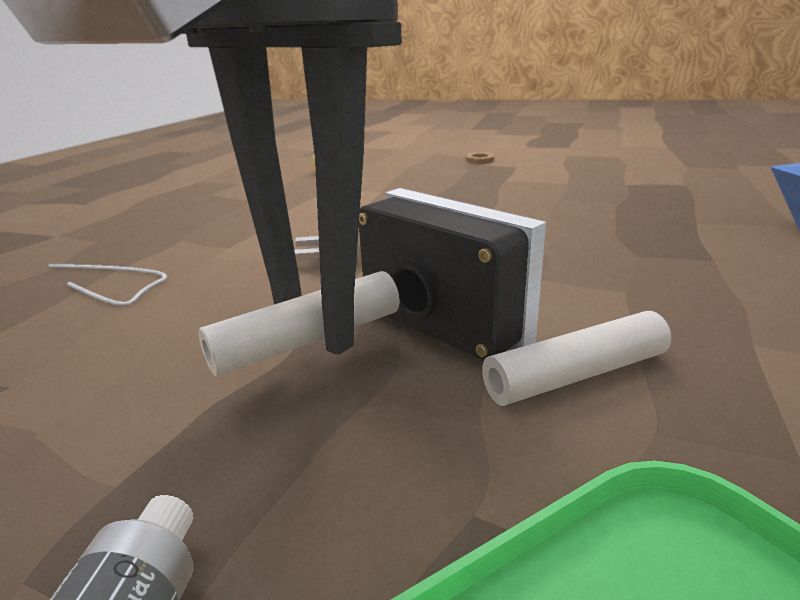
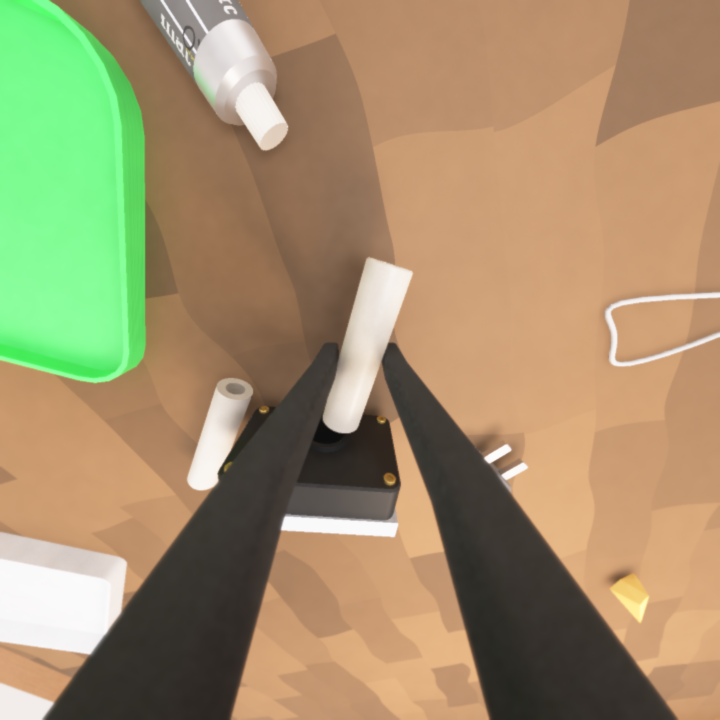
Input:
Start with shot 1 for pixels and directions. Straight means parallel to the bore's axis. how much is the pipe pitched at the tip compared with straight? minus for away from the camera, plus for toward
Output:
+8°
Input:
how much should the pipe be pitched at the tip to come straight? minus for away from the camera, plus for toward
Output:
-8°
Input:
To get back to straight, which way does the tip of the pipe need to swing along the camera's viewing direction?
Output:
Away from the camera
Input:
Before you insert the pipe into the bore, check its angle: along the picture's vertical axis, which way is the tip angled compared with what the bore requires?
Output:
Down
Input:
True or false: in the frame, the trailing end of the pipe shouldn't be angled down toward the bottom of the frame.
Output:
False
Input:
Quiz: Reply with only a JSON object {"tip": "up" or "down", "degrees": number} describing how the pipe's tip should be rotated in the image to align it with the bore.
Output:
{"tip": "up", "degrees": 5}
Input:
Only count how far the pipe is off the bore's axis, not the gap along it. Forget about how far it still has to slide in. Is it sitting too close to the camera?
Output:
No
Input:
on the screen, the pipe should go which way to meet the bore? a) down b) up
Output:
a
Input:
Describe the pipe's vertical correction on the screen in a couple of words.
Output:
Move it down
